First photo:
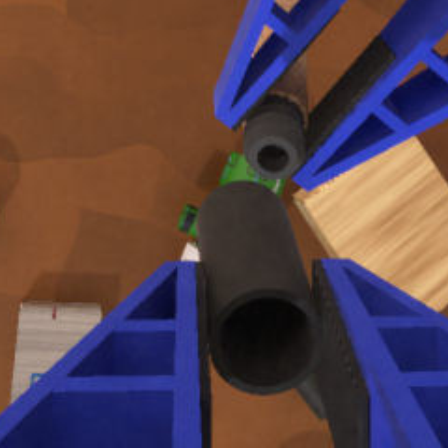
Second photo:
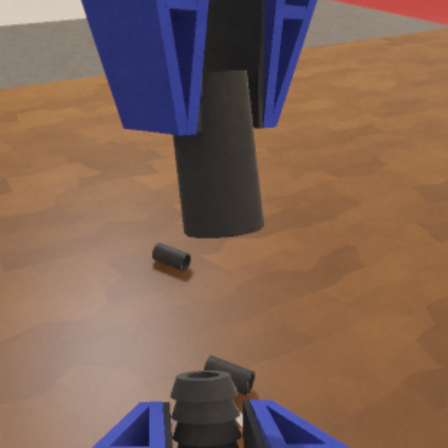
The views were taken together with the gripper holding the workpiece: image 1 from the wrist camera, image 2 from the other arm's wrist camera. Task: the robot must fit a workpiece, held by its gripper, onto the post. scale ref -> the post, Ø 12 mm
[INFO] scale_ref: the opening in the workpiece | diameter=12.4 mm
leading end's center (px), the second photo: (224, 230)
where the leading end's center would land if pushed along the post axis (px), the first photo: (250, 139)
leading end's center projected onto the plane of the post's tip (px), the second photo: (235, 373)
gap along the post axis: 25 mm

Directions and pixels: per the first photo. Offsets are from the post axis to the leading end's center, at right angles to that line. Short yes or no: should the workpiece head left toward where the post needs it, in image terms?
No
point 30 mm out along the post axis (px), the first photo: (267, 266)
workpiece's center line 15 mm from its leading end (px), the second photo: (214, 149)
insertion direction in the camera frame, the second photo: [0.05, 0.98, -0.20]
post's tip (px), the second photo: (202, 375)

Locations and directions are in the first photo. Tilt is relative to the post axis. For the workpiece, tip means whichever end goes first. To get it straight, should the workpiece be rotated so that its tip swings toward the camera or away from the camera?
Toward the camera

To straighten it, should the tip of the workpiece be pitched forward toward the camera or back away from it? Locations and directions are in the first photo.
The tip should be pitched forward toward the camera.

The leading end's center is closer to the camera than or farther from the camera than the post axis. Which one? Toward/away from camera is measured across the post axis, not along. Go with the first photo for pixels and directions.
closer

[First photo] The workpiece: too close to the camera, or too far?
Too close
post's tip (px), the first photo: (273, 158)
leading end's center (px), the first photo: (241, 222)
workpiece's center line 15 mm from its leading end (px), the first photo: (253, 278)
